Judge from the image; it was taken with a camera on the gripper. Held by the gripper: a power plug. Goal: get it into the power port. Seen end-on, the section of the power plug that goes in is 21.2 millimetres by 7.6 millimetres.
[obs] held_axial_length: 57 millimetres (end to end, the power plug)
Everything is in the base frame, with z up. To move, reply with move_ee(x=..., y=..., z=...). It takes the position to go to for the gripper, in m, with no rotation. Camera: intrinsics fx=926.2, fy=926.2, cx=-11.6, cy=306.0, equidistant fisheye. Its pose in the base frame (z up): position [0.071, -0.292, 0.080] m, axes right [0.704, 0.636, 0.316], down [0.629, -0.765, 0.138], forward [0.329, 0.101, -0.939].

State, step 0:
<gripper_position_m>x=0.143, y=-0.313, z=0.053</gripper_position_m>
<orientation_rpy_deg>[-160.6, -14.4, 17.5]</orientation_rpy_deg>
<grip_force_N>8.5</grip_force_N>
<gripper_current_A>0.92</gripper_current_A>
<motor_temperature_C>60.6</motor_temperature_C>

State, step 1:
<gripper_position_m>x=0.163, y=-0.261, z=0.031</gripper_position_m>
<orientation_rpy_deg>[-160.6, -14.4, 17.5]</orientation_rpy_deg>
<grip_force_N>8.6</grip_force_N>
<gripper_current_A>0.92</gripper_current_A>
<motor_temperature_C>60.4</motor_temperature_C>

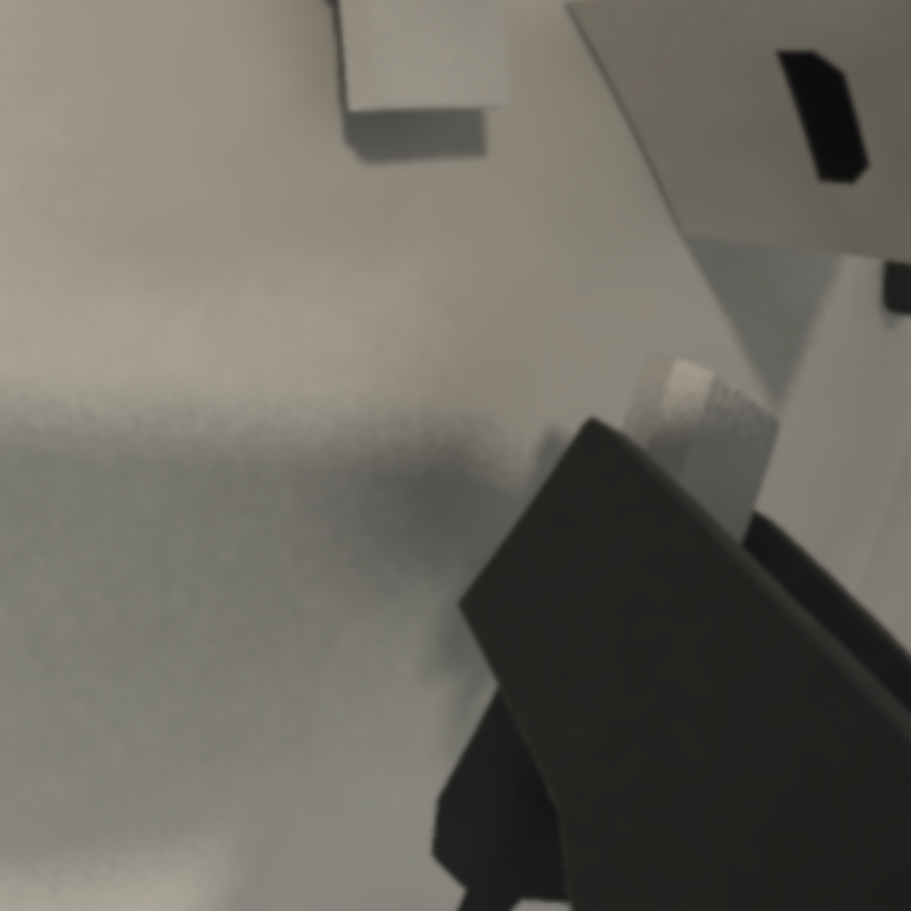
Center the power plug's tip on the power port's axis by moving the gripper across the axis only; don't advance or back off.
move_ee(x=0.163, y=-0.261, z=0.031)
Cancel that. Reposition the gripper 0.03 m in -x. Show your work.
Now at x=0.163, y=-0.261, z=0.031
Move by x=-0.030, y=0.000, z=0.000
x: 0.163 - 0.030 = 0.133
y: -0.261 + 0.000 = -0.261
z: 0.031 + 0.000 = 0.031
So: move_ee(x=0.133, y=-0.261, z=0.031)
